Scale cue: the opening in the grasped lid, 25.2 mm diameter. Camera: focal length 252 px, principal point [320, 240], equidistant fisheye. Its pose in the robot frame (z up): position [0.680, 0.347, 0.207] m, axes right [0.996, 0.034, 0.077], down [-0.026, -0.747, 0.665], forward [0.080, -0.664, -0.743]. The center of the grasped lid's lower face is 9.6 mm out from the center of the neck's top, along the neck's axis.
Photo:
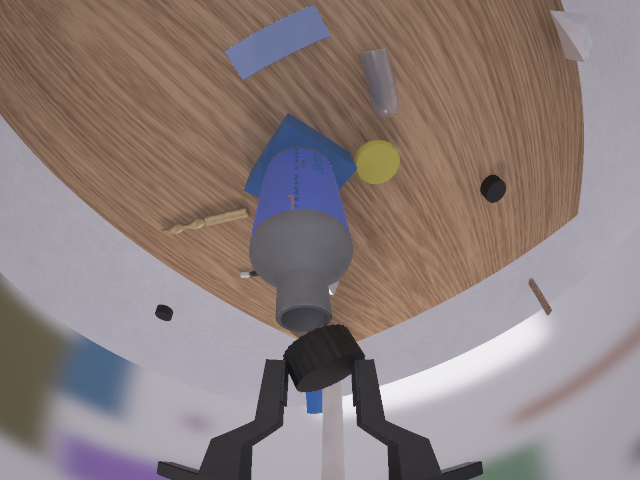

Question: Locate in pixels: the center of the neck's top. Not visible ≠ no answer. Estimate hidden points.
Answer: [303, 319]

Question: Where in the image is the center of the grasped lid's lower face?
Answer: [316, 346]

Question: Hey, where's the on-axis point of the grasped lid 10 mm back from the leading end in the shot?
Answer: [327, 366]

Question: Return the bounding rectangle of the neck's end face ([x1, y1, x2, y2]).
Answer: [276, 305, 331, 332]

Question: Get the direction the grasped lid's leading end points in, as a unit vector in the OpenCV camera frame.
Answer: [-0.42, -0.57, 0.70]

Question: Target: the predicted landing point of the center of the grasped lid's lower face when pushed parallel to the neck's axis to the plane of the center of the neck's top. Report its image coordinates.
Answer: [315, 327]

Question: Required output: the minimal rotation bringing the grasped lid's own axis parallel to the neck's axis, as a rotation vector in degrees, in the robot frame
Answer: [3, -21, 0]

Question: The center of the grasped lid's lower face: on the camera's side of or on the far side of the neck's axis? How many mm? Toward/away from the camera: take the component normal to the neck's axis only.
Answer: 7.0 mm to the far side

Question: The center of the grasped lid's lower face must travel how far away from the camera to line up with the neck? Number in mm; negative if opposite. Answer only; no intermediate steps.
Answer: -7.0

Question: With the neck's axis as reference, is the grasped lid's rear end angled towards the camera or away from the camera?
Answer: Towards

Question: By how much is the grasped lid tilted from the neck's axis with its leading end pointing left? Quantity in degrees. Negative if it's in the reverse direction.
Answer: 21

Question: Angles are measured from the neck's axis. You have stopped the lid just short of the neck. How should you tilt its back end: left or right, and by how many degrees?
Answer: Left, 21°

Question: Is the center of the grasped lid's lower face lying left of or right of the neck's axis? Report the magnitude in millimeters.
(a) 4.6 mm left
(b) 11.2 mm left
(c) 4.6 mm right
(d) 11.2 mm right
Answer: c

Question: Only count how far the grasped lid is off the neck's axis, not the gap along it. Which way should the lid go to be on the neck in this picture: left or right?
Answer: left

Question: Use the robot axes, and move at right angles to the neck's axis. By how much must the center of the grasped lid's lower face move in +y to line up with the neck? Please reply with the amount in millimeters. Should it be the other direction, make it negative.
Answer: 6.8

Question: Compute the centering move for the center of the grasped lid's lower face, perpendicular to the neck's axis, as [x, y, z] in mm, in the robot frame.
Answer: [-4.9, 6.8, 0.0]

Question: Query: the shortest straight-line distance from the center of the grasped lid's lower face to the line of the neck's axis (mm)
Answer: 8.4
